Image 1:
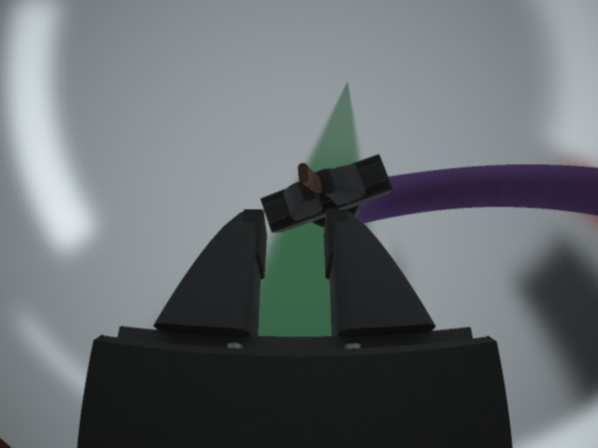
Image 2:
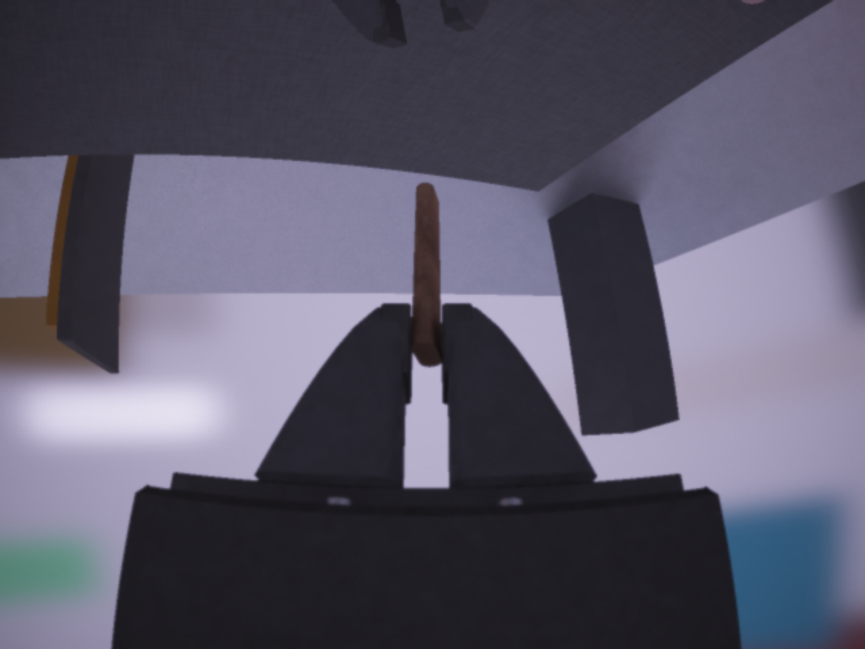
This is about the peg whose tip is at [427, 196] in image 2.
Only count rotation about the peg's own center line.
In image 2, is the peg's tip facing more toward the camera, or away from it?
Away

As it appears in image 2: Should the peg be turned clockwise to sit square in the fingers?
Yes
